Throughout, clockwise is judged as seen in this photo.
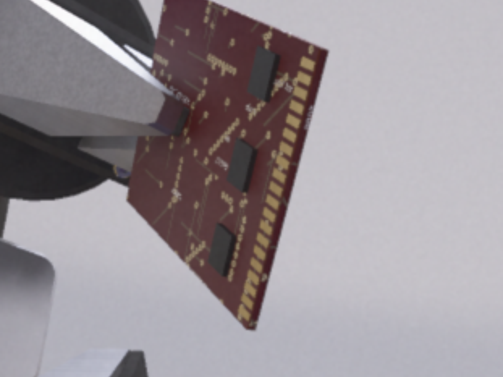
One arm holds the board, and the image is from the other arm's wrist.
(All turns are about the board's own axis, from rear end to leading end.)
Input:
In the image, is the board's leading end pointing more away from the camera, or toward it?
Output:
toward
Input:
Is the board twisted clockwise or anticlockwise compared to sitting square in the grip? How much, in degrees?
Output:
16.3° anticlockwise
